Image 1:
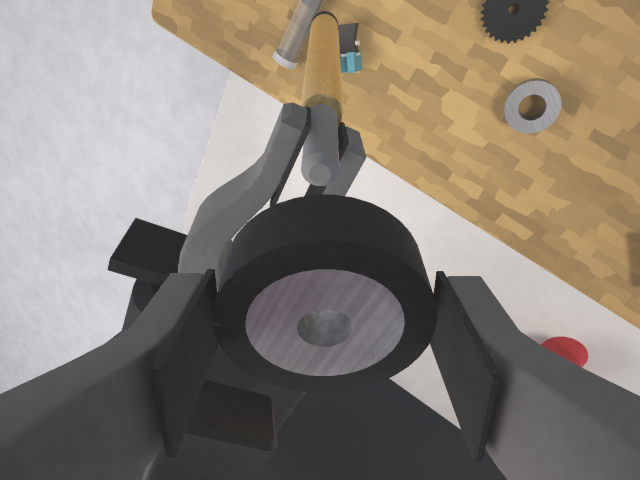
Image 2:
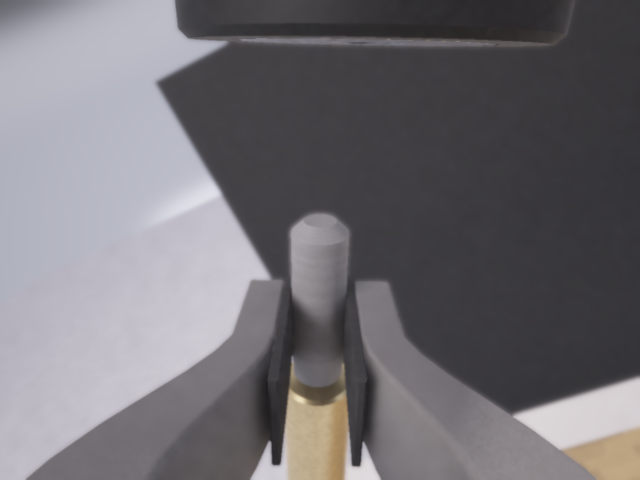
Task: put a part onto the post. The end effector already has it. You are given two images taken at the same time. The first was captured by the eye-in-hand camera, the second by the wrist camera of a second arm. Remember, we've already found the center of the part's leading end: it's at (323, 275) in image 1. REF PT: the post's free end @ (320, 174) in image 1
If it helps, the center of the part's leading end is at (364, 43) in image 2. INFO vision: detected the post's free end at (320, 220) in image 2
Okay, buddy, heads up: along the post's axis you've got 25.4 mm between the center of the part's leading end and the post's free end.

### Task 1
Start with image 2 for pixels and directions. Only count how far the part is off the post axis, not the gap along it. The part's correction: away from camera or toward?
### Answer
Away from the camera.
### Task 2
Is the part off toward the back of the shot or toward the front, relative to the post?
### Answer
Toward the front
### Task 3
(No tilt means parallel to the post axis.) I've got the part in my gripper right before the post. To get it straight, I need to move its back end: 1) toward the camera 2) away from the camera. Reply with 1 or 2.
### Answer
1
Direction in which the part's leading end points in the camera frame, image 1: [-0.01, -0.61, 0.80]
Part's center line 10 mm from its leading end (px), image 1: (324, 311)
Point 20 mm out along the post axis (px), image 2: (322, 84)
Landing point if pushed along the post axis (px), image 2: (353, 243)
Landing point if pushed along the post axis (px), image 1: (324, 204)
